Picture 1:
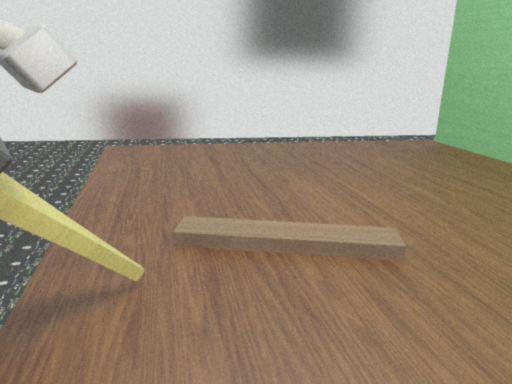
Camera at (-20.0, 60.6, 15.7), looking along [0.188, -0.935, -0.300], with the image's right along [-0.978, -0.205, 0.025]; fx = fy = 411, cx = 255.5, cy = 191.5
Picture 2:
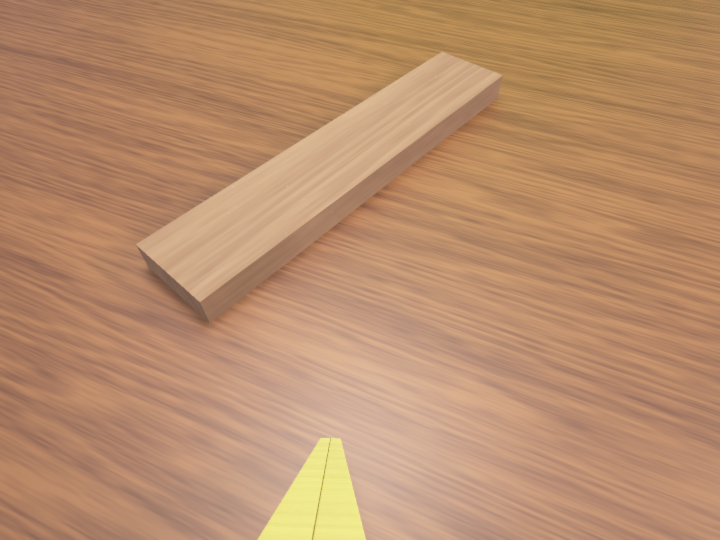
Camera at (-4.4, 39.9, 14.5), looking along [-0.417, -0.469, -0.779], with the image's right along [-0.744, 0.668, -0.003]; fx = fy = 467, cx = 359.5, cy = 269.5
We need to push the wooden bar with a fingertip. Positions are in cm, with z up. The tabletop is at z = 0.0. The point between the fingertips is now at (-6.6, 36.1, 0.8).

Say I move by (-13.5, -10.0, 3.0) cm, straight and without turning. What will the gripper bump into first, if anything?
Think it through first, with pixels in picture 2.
Path of the gripper's tip: (330, 451) to (414, 63)
Height above the table: 0.8 cm to 3.7 cm
Nothing is in the way.
Answer: Nothing

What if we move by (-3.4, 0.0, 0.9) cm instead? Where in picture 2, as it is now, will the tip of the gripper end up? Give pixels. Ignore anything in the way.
(414, 366)

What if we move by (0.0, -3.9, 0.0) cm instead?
(255, 361)

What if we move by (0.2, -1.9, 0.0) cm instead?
(285, 409)
